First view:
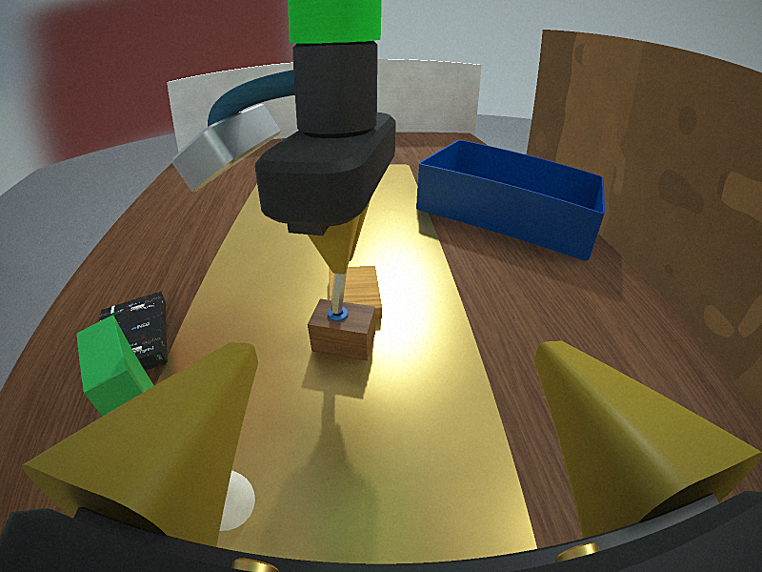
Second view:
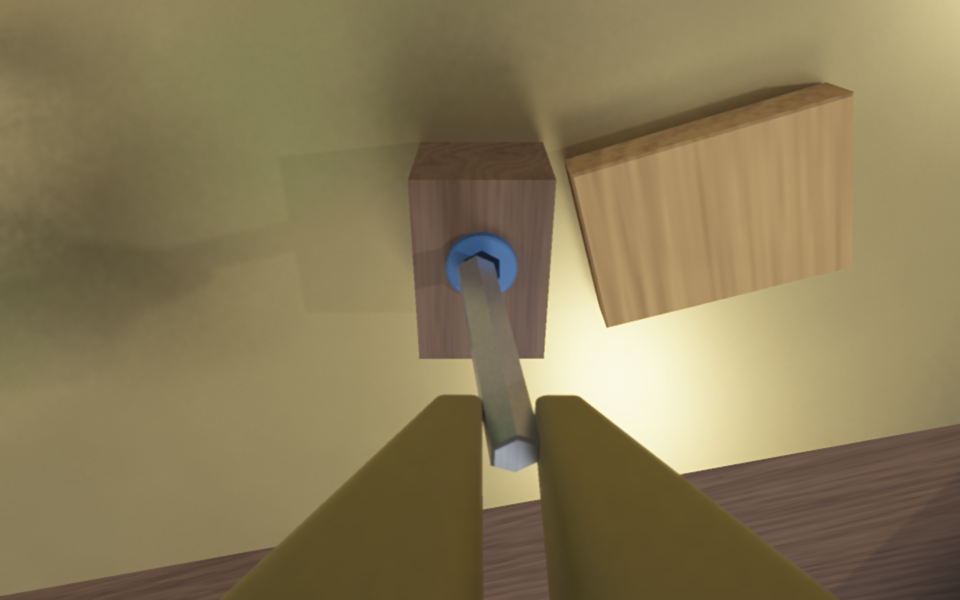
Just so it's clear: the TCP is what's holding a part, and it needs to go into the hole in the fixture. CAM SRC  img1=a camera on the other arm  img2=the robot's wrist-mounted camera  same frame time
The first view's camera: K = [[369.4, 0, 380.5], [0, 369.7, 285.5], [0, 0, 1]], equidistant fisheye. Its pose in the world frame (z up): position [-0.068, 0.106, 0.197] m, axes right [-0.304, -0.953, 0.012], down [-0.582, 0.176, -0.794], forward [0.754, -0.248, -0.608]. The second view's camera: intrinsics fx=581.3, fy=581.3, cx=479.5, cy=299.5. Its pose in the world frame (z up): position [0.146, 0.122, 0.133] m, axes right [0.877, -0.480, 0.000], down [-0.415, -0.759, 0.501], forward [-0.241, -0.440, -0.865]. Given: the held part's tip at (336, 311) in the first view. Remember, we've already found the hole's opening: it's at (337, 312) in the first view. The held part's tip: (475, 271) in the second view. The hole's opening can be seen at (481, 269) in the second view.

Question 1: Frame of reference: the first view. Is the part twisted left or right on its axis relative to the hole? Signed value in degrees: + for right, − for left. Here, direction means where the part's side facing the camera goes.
0
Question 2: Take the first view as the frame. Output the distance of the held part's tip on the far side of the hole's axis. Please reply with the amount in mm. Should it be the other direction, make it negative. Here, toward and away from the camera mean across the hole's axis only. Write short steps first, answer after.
The first view: tip at (336, 311), hole at (337, 312)
The second view: tip at (475, 271), hole at (481, 269)
Let g be the gap along the axis, d the offset away from the first view's camera, and s the offset to the right in the first view
s ≈ -1.0 mm
In the first view it looks 1.0 mm out along the axis: 0.75 g + 0.66 d = 1.0
In the second view it looks -1.2 mm across the axis (right is positive): 0.94 d + 0.33 s = -1.2
Solving: g = 2.1 mm, d = -0.9 mm
Answer: -0.9
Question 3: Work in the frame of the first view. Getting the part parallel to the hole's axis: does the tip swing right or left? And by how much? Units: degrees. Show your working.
Tip at (336, 311)
20 mm back along its center line: (338, 286)
If it were straight, that would be at (334, 287)
The difference has a component of 4.8 px right
At about 1.54 px/mm, that's 4.8 / 1.54 = 3.1 mm
Its rear end leans asin(3.1 / 20) = 9° that way, so its tip points left
Answer: Right, 9 degrees
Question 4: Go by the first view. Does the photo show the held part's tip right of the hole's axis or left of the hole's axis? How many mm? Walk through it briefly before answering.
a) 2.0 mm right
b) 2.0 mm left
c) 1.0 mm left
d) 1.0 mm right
Tip at (336, 311), hole at (337, 312)
Gap along the axis ≈ 2.1 mm
Pushed straight in, it lands at (336, 313)
Its miss has a component of 1.4 px left
Scale that way ≈ 1.45 px/mm
Offset = 1.4 / 1.45 = 1.0 mm
Answer: c
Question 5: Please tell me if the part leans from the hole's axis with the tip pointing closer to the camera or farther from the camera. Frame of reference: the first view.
Closer
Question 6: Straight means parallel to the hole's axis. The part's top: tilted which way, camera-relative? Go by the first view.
Away from the camera.
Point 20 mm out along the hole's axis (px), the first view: (335, 289)
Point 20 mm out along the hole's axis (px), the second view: (482, 322)
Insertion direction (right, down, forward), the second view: [0.00, -0.50, 0.87]
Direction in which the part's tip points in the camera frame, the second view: [-0.13, -0.60, 0.79]
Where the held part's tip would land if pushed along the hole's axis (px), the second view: (475, 266)
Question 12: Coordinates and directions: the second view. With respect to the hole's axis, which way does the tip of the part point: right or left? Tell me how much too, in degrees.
Left, 7 degrees
